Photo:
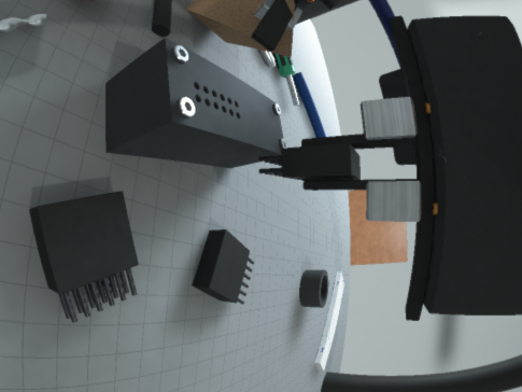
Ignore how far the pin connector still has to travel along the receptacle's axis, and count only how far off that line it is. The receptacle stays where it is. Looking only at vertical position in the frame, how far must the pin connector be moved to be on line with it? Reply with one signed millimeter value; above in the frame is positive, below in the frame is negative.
+32.3 mm
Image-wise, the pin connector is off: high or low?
Low
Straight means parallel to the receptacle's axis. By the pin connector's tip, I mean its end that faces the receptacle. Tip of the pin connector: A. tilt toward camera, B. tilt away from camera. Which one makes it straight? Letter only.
A
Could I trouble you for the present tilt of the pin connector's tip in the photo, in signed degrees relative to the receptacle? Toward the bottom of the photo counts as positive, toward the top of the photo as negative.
-7°
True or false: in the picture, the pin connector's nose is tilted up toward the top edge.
True
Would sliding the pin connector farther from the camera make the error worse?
Yes
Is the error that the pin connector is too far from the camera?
Yes
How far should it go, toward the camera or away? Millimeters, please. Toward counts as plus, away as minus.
+24.3 mm
